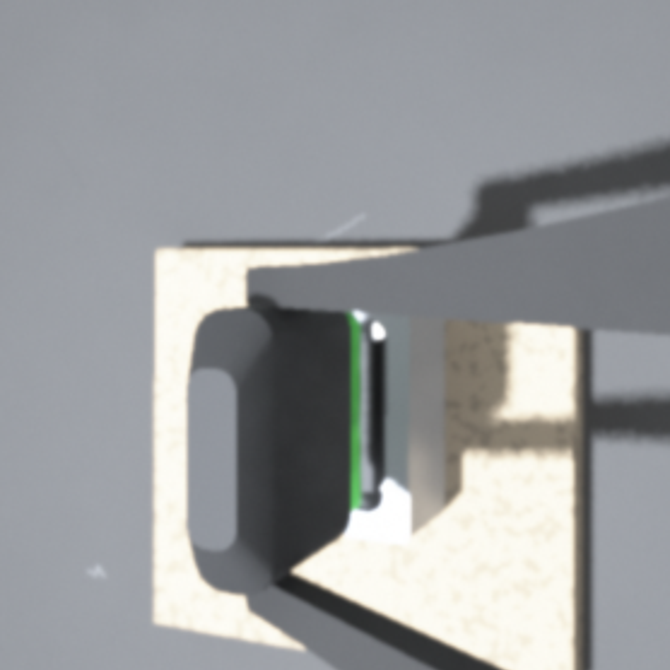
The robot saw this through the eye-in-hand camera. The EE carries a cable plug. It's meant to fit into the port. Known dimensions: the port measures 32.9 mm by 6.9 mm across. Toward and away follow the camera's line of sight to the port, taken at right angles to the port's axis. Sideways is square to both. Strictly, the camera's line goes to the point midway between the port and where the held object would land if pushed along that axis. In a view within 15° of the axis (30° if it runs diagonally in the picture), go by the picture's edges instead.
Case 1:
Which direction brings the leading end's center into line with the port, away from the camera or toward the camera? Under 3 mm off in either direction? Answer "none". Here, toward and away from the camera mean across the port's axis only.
none

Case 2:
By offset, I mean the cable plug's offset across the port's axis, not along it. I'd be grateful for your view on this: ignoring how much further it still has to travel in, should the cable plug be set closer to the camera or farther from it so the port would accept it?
farther
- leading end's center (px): (341, 411)
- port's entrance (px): (365, 416)
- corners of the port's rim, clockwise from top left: (346, 321), (384, 322), (384, 514), (345, 509)
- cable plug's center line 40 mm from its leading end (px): (230, 452)
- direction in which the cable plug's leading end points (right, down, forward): [0.45, 0.00, 0.89]
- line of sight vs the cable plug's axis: 22°
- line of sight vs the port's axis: 21°
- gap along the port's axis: 14.9 mm
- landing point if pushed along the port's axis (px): (372, 401)
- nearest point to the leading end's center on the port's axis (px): (334, 428)
